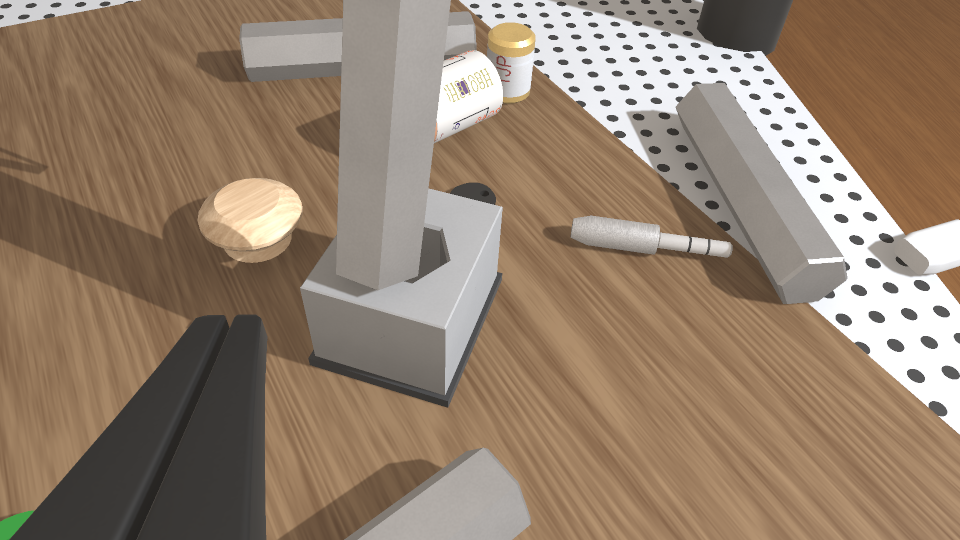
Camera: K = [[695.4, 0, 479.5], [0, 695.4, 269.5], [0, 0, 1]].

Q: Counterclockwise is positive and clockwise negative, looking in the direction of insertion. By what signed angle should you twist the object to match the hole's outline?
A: +4°

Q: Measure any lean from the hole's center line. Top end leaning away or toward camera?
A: away

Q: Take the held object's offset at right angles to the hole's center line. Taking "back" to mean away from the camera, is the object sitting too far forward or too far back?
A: too far forward

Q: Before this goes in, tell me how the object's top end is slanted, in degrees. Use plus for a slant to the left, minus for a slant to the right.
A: -7°

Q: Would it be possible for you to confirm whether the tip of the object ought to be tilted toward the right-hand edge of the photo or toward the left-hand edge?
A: It ought to be tilted toward the right-hand edge.
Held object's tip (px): (376, 263)
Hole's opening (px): (405, 248)
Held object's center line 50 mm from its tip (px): (386, 118)
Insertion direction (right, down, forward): [-0.04, 0.68, 0.73]
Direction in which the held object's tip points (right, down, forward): [-0.15, 0.78, 0.61]
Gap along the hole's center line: 0.003 m
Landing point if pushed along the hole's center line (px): (377, 269)
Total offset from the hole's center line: 0.013 m
